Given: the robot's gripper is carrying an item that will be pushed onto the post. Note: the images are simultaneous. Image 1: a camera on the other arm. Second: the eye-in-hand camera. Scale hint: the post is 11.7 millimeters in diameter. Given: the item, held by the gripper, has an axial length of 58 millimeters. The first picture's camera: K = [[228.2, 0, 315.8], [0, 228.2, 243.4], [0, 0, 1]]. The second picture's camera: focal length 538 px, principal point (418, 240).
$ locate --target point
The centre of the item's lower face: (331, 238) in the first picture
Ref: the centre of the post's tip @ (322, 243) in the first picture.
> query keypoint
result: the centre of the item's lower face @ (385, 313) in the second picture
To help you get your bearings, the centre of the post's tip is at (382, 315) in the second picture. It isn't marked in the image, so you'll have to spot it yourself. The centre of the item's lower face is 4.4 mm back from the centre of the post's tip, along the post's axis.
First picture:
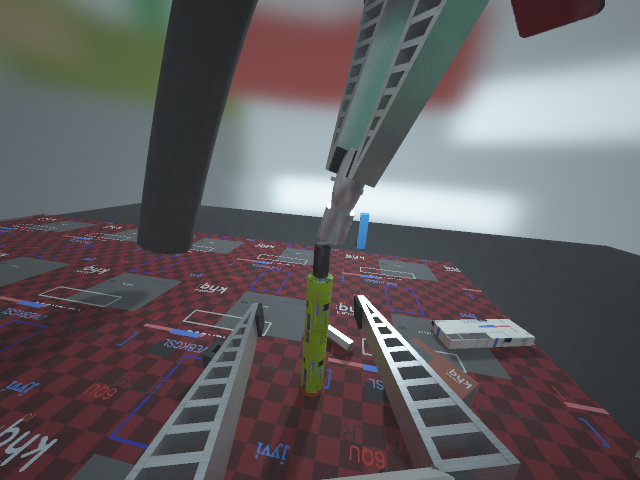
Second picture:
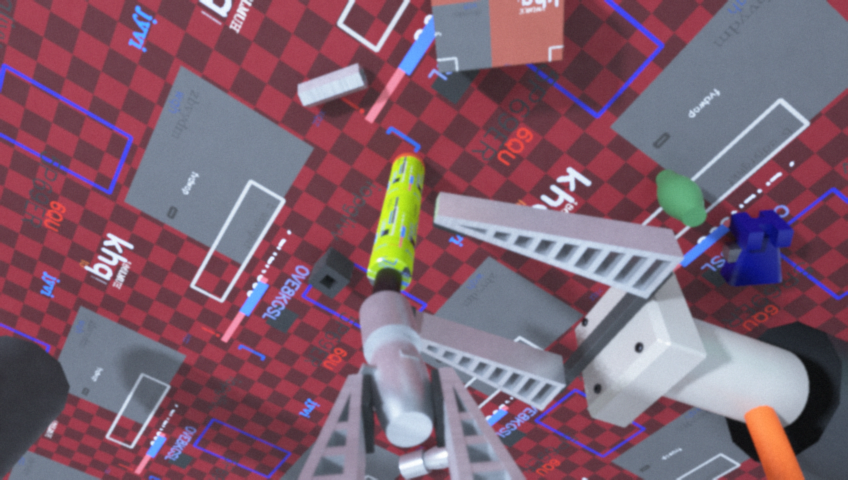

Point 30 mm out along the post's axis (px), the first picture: (326, 200)
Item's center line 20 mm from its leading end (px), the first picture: (339, 211)
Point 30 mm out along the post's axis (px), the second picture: (371, 373)
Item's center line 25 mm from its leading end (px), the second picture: (394, 354)
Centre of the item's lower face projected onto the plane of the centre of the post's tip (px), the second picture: (386, 305)
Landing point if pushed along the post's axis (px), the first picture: (330, 244)

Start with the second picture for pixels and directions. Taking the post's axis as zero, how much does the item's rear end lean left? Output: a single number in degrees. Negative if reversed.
-12

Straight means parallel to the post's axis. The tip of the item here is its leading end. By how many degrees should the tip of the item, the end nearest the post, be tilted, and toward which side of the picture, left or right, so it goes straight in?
12° to the right

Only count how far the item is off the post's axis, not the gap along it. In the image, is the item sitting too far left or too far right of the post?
Right

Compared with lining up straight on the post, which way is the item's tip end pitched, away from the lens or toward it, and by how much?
Away from the lens, 9°

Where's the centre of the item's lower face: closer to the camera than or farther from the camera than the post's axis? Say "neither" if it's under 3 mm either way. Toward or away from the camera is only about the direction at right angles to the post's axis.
Closer

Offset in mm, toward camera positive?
5 mm

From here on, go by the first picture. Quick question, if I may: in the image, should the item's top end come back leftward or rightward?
It should come back 12° leftward.

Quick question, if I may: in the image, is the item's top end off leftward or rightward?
It is off 12° rightward.

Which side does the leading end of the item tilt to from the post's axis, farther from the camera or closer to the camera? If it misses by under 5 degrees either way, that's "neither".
Farther

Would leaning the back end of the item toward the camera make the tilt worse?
Yes
